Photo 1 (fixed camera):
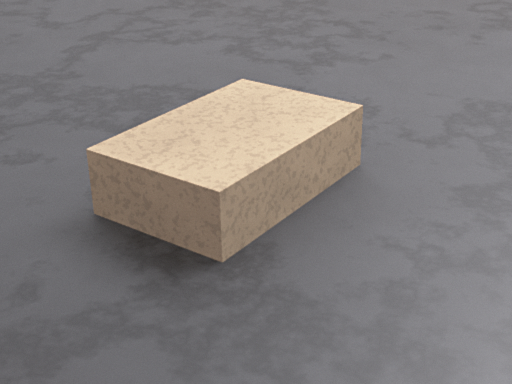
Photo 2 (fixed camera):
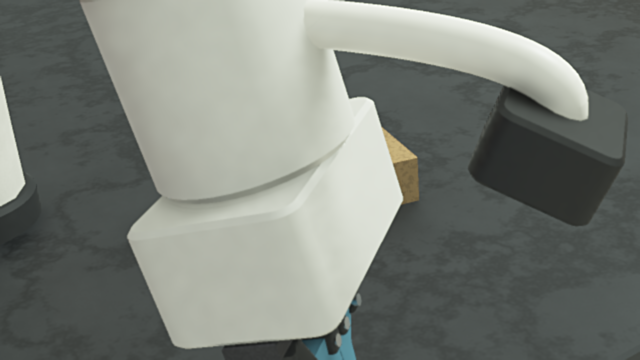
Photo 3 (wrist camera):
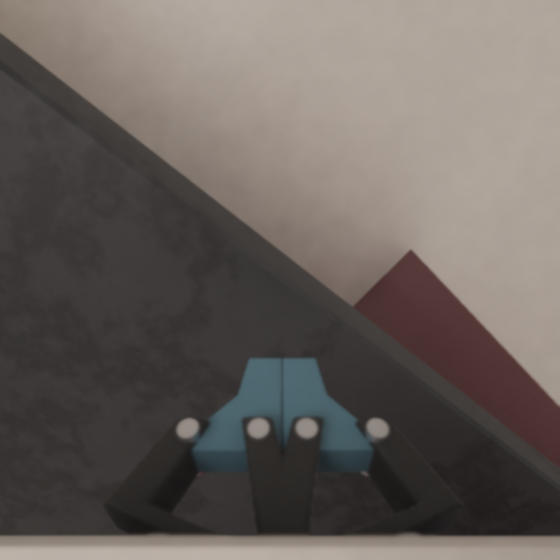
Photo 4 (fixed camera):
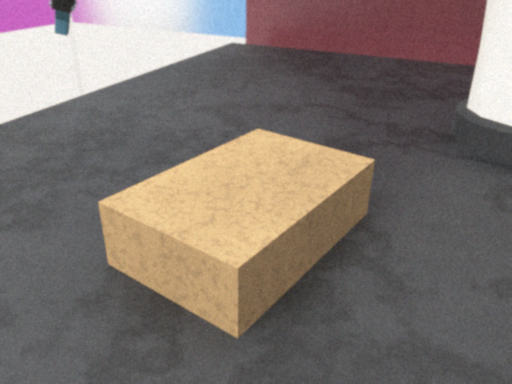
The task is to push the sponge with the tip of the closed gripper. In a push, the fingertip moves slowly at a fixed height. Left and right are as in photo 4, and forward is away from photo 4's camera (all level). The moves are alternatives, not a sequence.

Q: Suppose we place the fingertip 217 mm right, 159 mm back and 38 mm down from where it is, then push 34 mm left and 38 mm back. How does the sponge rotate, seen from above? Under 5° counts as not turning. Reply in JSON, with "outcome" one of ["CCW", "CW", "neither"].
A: {"outcome": "CW"}

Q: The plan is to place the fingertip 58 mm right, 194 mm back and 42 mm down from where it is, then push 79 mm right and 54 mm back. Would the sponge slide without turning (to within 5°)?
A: No.

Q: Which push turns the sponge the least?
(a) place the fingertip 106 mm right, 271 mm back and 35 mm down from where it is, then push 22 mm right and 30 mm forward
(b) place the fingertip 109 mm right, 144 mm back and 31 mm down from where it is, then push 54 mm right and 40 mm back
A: (a)

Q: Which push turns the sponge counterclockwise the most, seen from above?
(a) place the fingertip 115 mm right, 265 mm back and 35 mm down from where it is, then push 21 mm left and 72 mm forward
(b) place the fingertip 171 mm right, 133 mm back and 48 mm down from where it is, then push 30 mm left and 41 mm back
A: (b)
